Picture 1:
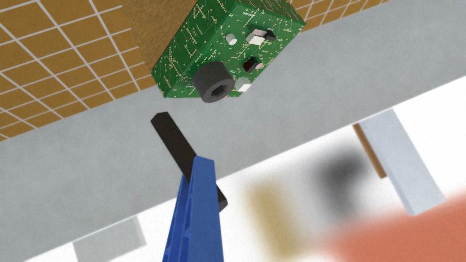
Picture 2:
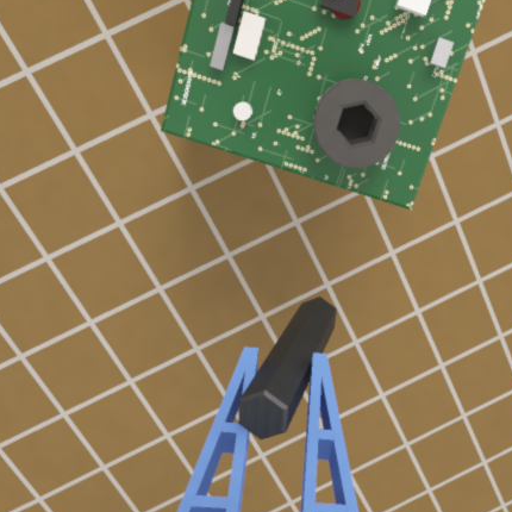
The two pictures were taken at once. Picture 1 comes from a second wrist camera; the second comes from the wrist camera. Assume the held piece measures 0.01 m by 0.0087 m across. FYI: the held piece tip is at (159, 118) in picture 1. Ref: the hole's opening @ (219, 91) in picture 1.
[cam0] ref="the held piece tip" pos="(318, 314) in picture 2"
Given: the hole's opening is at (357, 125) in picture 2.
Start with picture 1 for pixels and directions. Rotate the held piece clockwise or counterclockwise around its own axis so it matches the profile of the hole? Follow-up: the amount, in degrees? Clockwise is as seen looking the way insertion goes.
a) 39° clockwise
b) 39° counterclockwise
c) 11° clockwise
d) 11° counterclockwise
c
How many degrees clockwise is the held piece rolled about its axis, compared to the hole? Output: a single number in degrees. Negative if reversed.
-11
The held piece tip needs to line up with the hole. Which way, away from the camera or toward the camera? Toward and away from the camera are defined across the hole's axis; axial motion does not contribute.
Away
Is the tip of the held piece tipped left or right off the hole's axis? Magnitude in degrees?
6° left
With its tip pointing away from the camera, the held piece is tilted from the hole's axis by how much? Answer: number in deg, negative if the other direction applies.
+10
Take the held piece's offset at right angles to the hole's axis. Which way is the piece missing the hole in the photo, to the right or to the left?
It's missing it to the left.
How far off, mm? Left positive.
32 mm
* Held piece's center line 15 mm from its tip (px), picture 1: (175, 141)
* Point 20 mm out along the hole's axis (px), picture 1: (236, 120)
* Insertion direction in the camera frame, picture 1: [-0.49, -0.81, 0.32]
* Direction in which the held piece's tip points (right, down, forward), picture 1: [-0.54, -0.69, 0.48]
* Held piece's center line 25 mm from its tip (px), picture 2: (295, 356)
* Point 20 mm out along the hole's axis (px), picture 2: (362, 132)
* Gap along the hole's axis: 12 mm
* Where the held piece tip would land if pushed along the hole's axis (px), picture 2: (318, 298)
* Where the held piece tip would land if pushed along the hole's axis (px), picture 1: (148, 97)
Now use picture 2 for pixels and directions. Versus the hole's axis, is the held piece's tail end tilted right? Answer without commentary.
No
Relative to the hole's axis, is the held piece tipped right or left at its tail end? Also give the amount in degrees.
11° left
